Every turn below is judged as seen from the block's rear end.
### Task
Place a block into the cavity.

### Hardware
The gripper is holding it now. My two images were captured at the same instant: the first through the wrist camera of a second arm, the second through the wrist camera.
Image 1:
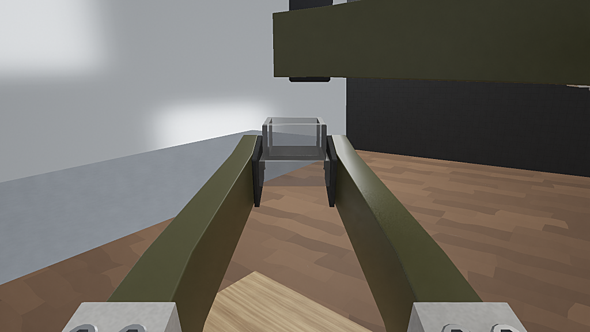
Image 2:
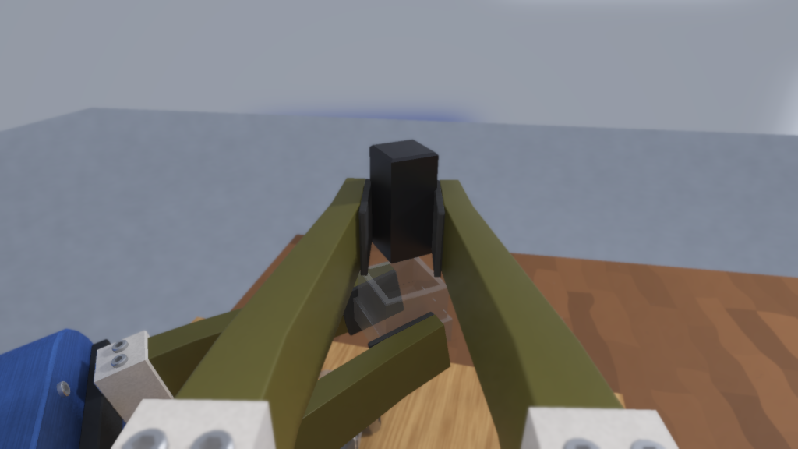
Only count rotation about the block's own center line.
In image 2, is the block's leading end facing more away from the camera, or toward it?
away

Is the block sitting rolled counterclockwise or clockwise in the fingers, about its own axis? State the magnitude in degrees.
counterclockwise, 27.4°

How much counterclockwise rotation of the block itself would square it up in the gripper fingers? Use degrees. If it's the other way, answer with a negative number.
-27.4
